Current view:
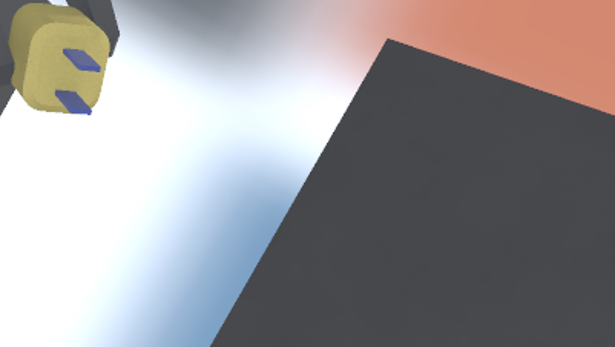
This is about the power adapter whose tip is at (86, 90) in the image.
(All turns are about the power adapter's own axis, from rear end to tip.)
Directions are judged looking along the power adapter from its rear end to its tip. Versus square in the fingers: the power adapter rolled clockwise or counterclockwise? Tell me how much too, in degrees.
counterclockwise, 19 degrees
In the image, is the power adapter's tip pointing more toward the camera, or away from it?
toward
